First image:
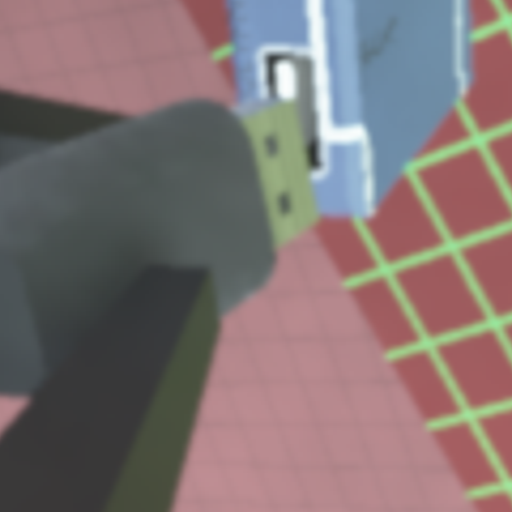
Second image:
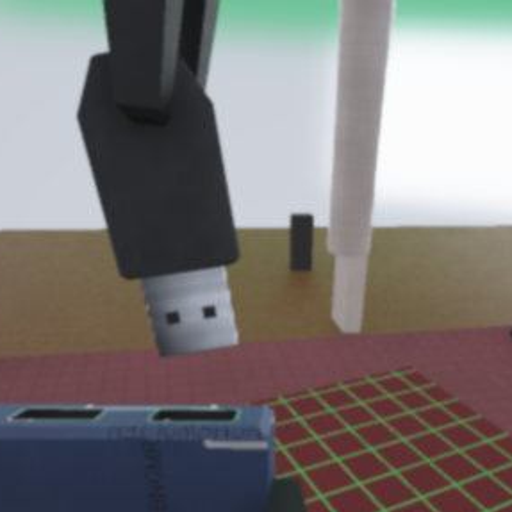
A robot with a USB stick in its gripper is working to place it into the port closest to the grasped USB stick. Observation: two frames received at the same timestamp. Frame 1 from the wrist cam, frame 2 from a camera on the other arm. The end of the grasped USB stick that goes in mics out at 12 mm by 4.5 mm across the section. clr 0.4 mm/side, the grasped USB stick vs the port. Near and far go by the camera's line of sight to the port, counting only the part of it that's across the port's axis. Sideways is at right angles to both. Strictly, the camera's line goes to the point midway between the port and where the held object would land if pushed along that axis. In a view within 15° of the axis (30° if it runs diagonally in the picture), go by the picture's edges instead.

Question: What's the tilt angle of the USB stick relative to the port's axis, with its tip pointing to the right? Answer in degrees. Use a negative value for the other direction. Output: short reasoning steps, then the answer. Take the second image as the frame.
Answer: Tip at [199, 348]
30 mm back along its center line: [150, 128]
If it were straight, that would be at [184, 129]
The difference has a component of 33.9 px to the left
At about 7.81 px/mm, that's 33.9 / 7.81 = 4.3 mm
Its back end leans asin(4.3 / 30) = 8° that way, so its tip points to the right
Final answer: 8
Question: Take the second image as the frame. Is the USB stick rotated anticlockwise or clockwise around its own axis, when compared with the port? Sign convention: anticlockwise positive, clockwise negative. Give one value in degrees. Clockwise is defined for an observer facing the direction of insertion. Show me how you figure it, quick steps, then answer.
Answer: Across its tip, its midline runs from [160, 355] to [238, 341]
Matched to the port, that would run from [161, 352] to [237, 343]
So it's rolled about 11° anticlockwise
Final answer: 11
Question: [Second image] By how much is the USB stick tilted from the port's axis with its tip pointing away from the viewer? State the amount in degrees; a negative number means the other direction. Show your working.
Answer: If it were straight, the USB stick would be seen about 78° from end-on
It's seen about 75° from end-on
Its back end leans 78 - 75 = 3° toward the viewer, so its tip points away from the viewer
Final answer: 3
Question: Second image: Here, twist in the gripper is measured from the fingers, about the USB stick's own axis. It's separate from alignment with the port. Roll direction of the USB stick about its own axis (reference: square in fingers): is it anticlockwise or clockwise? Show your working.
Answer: Across its tip, its midline runs from [160, 355] to [238, 341]
Square in the fingers, that would run from [161, 353] to [238, 343]
So it's rolled about 10° anticlockwise
Final answer: anticlockwise
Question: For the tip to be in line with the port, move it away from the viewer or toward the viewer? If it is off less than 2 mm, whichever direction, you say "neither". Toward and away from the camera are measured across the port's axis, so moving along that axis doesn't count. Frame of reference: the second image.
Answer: toward
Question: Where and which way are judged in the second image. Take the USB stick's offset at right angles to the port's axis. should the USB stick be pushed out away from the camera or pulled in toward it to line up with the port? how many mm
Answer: pulled in toward the camera, 3.0 mm
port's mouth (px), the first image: [293, 112]
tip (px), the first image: [286, 160]
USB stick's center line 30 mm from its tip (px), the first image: [74, 275]
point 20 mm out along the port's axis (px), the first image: [201, 196]
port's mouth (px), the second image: [195, 415]
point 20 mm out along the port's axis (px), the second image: [185, 283]
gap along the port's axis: 9.9 mm
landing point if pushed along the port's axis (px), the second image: [203, 408]
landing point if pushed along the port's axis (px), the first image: [325, 121]
